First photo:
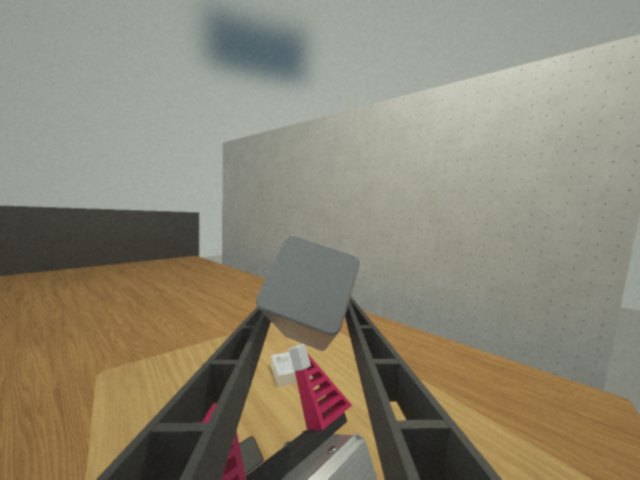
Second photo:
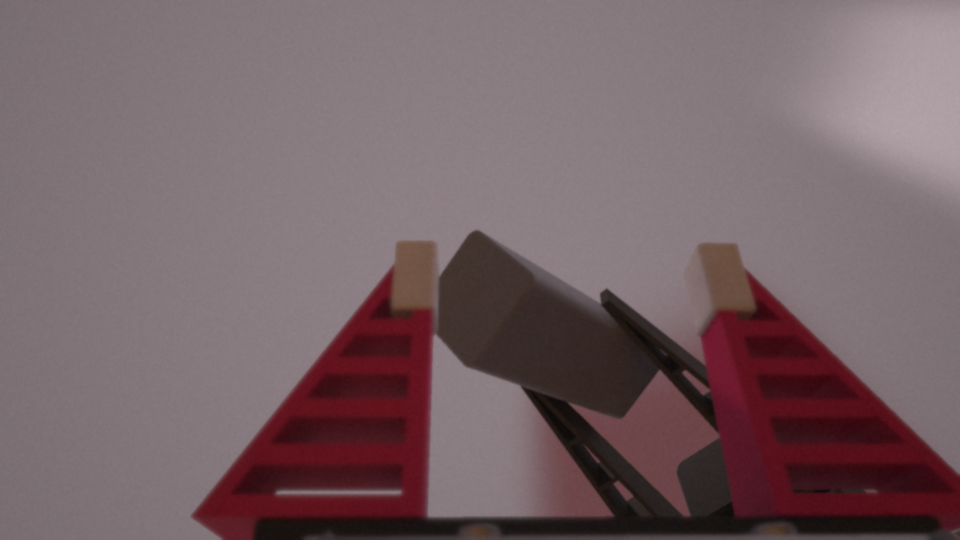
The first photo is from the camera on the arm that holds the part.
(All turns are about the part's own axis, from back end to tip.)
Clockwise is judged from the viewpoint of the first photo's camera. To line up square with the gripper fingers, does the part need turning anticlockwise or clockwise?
anticlockwise

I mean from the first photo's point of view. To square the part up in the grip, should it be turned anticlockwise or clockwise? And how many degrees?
20° anticlockwise

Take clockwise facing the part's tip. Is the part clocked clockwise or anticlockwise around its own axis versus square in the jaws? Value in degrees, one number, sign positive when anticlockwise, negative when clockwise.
20

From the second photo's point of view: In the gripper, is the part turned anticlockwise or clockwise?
anticlockwise

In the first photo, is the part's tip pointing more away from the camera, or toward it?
away

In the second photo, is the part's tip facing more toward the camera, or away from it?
toward
